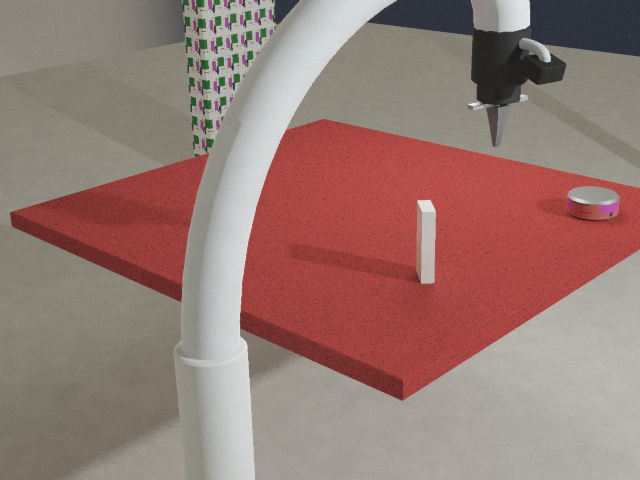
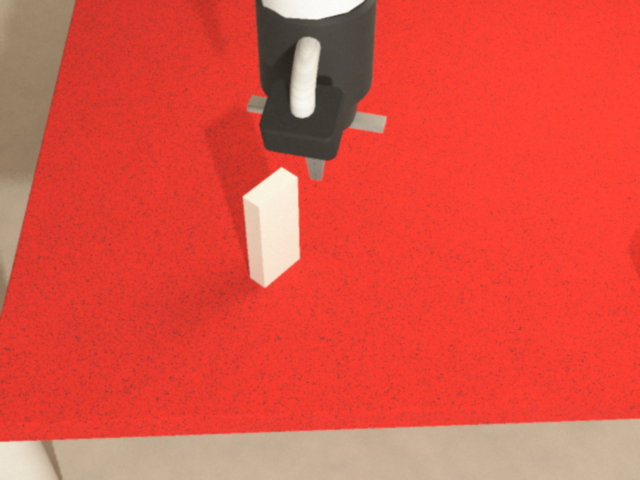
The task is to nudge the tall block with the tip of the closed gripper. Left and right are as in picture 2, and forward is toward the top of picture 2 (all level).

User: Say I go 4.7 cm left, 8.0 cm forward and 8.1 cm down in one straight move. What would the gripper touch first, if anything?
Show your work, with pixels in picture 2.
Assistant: Path of the gripper's tip: (316, 178) to (261, 180)
Height above the table: 20.4 cm to 12.3 cm
Nothing is in the way.
Answer: Nothing
